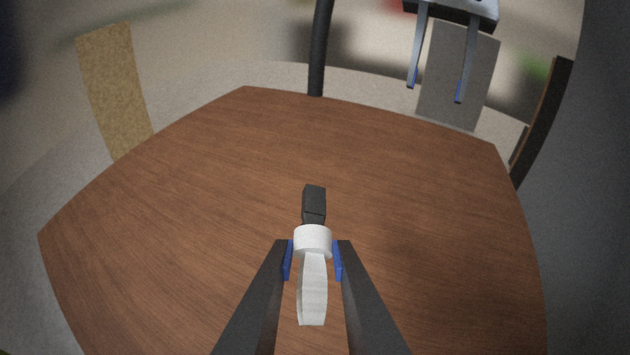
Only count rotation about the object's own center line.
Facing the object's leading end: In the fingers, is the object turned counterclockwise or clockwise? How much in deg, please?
19° counterclockwise
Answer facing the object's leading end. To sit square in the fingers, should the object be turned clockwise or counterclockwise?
clockwise
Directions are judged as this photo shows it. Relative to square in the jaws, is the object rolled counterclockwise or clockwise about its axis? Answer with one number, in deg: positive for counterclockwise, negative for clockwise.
-19
